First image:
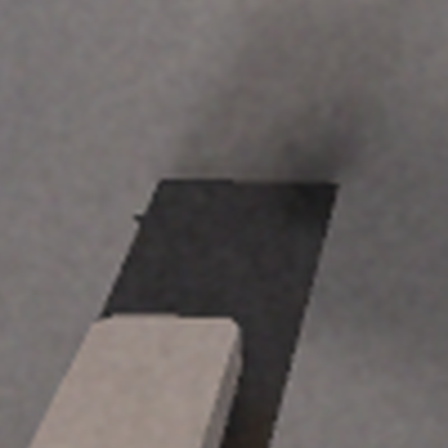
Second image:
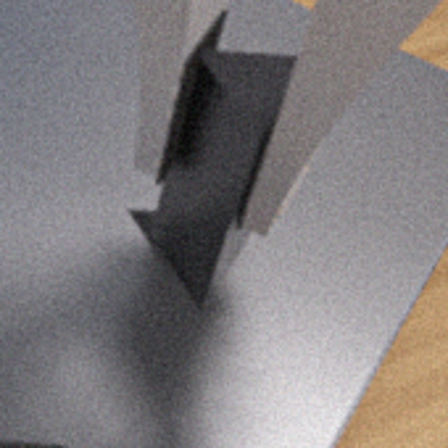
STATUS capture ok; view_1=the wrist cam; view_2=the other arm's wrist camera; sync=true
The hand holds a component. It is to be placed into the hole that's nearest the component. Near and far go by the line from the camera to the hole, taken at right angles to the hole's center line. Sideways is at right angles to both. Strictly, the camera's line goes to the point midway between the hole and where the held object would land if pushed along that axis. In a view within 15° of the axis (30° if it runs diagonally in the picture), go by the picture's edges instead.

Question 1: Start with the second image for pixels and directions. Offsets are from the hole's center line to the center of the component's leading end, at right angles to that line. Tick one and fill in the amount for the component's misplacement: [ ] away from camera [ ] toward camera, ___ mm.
Toward camera, 4.3 mm
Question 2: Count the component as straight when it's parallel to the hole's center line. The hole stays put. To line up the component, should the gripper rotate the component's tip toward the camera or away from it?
Rotate the tip 3.7° toward the camera.
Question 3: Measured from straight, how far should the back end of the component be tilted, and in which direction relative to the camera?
3.7°, away from the camera
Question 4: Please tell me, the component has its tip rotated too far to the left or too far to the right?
Too far to the left.
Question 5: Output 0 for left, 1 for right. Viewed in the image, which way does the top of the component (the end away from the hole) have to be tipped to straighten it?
0
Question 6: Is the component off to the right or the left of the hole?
It's off to the right.
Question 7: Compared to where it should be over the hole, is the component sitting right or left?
right
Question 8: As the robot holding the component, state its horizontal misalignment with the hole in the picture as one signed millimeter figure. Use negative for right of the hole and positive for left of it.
-4.3 mm
